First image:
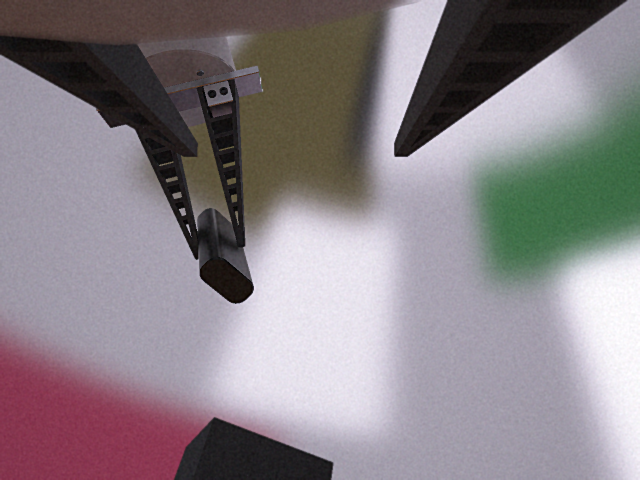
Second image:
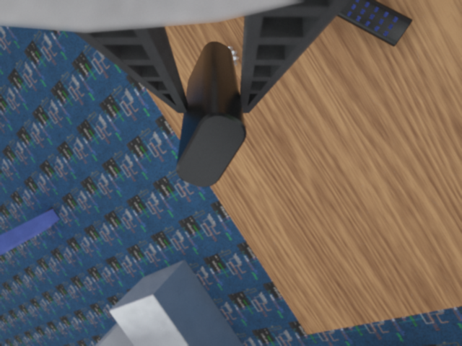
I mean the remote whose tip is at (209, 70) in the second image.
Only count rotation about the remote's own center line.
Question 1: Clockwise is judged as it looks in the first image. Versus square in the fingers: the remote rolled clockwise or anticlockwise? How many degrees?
28° anticlockwise
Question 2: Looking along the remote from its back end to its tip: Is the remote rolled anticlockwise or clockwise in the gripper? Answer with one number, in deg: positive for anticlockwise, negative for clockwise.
-28
